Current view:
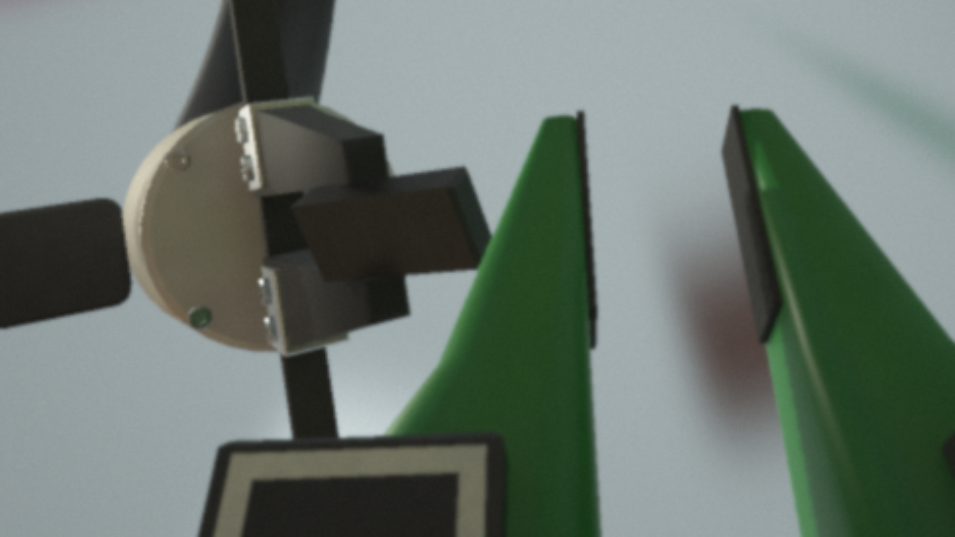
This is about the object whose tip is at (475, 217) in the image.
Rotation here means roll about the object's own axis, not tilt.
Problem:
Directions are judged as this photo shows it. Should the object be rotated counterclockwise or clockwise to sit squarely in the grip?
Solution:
Clockwise

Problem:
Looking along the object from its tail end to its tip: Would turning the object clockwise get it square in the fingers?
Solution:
No
